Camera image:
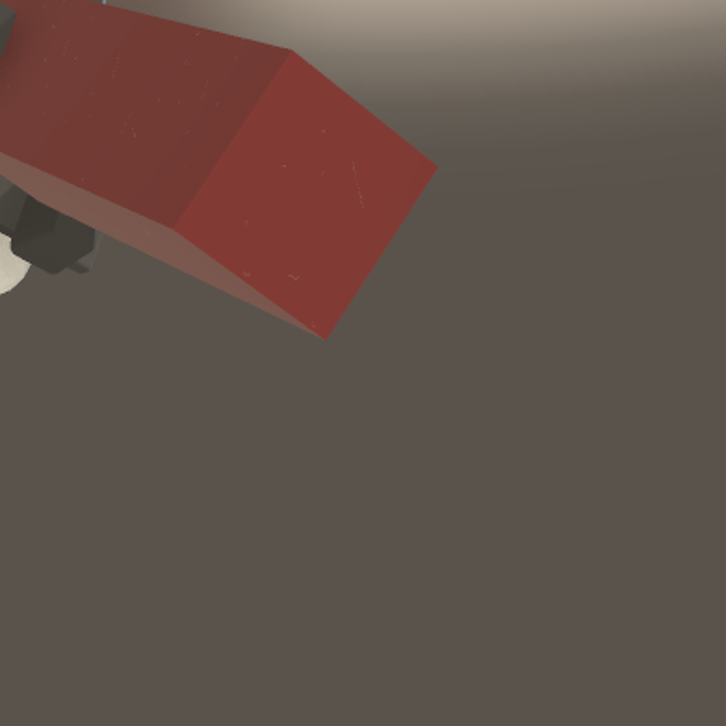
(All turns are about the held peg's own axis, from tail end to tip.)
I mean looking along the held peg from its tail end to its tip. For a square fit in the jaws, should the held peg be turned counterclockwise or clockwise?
Clockwise

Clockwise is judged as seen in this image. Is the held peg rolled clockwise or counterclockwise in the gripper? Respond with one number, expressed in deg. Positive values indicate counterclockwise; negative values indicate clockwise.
-7

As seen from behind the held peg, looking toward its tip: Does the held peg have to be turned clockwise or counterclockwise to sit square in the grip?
Clockwise

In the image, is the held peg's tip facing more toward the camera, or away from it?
Toward
